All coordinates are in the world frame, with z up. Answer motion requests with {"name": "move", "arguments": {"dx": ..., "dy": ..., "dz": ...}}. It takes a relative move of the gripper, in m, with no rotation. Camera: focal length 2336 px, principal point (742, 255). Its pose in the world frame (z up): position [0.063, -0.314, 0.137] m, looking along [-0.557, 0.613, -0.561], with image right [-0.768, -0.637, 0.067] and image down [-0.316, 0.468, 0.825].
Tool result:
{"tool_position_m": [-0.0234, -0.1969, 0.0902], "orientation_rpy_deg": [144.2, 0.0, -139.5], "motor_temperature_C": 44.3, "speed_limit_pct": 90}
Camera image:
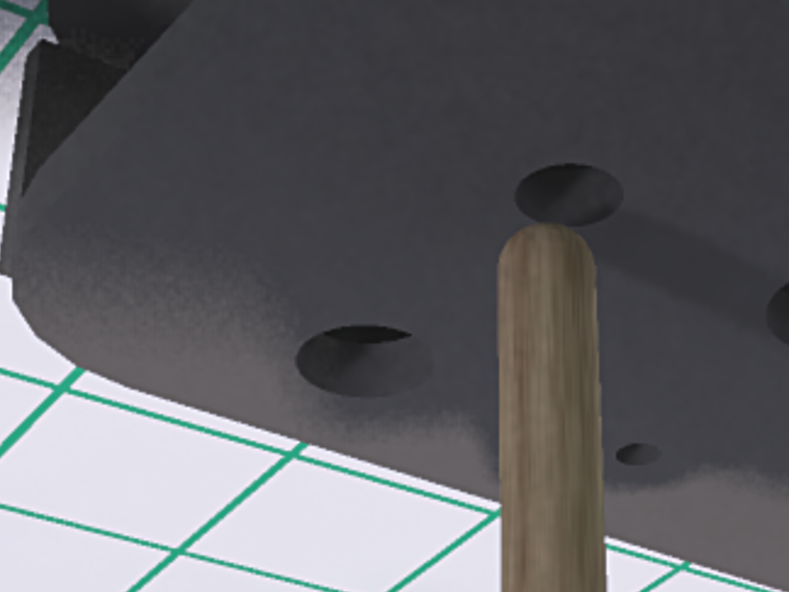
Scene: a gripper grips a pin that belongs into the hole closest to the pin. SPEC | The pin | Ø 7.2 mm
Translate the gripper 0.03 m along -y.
{"name": "move", "arguments": {"dx": 0.0000, "dy": -0.0300, "dz": 0.0000}}

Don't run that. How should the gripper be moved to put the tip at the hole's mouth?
{"name": "move", "arguments": {"dx": -0.0010, "dy": -0.0017, "dz": -0.0027}}
